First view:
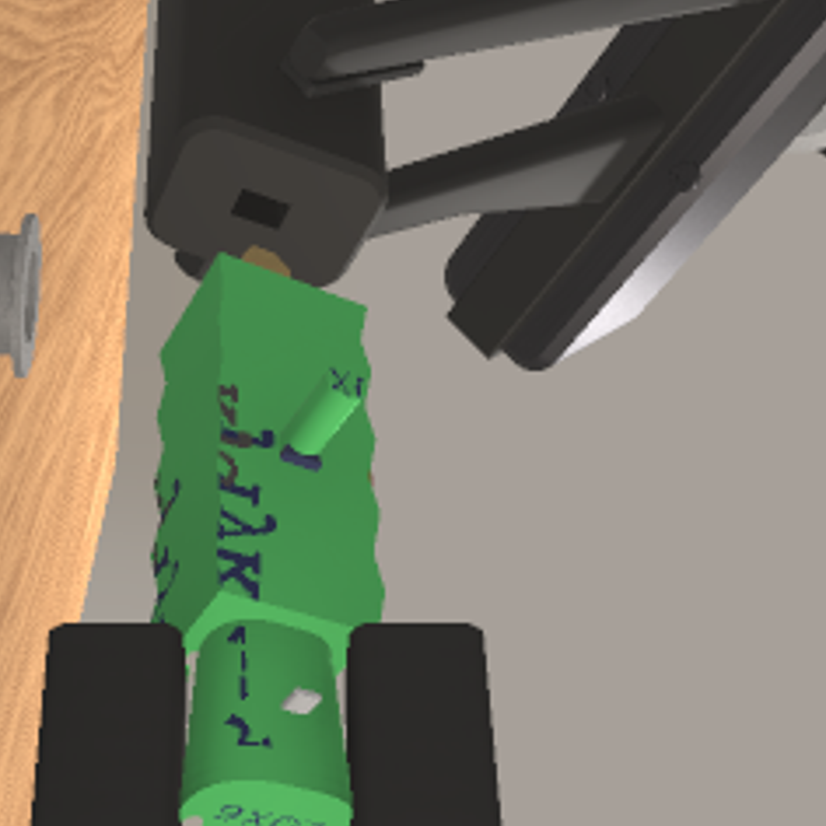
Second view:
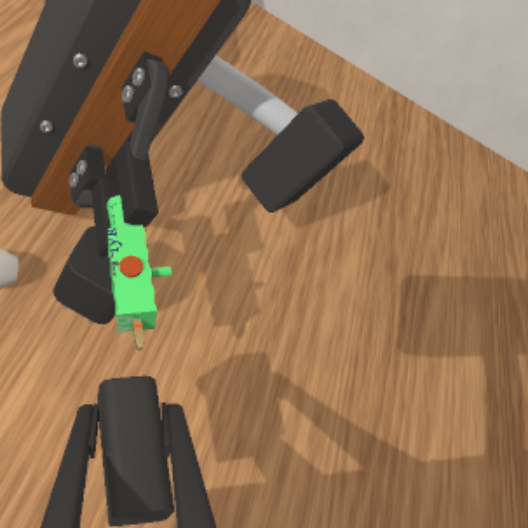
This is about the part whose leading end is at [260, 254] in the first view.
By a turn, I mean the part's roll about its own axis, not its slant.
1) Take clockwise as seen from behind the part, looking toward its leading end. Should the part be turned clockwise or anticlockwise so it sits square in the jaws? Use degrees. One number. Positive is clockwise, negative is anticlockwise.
-26.2

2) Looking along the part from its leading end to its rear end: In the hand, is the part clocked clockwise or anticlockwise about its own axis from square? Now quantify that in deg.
26.2° anticlockwise

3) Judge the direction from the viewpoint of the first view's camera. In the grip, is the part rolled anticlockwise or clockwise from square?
Clockwise
